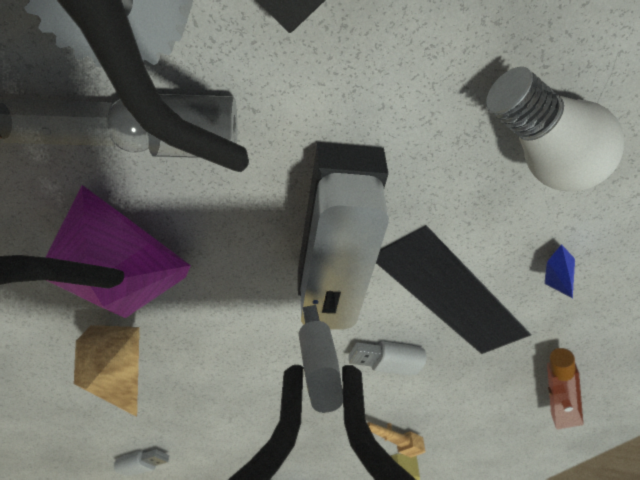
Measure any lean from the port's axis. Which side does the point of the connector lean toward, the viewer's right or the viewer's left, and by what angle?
The viewer's left, 6°

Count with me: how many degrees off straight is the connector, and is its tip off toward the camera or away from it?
22 degrees, away from the camera.

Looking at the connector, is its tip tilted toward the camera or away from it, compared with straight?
away

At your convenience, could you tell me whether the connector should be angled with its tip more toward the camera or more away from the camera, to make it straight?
Toward

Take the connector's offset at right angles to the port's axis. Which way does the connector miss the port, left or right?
left

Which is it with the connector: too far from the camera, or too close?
Too far from the camera, 1.8 mm.

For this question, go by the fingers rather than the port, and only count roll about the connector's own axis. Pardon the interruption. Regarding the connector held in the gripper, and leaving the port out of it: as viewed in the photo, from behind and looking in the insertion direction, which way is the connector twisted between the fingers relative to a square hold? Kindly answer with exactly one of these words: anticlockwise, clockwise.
anticlockwise

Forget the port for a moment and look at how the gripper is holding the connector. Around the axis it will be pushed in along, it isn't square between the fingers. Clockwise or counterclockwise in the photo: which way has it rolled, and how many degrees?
counterclockwise, 7 degrees

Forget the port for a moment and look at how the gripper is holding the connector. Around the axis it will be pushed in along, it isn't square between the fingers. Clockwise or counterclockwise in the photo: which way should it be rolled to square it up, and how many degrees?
clockwise, 7 degrees

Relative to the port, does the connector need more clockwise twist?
Yes.

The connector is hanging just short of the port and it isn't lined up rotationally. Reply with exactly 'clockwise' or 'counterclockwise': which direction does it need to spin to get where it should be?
clockwise
